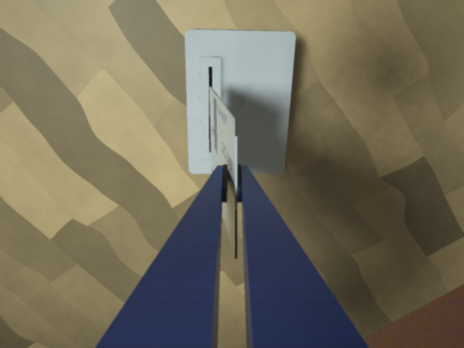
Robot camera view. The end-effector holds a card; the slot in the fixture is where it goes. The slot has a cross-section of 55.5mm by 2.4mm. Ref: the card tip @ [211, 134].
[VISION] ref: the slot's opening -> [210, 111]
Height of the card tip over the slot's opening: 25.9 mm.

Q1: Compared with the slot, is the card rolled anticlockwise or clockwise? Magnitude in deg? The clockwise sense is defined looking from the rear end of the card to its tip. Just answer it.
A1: Anticlockwise, 1°
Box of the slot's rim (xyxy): [208, 66, 212, 152]
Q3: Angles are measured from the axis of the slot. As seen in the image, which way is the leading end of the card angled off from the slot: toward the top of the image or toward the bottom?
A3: bottom
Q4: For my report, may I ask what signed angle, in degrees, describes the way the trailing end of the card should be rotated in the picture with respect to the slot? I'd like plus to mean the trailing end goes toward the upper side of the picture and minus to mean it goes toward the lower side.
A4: -2°
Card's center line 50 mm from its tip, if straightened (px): [213, 166]
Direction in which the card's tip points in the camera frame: [-0.16, -0.35, 0.92]
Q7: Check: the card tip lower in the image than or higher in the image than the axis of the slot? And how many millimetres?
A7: Lower, 7 mm
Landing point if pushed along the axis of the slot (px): [210, 122]
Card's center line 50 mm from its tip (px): [222, 161]
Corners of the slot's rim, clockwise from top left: [208, 66], [212, 66], [212, 152], [209, 152]
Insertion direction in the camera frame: [-0.08, -0.39, 0.92]
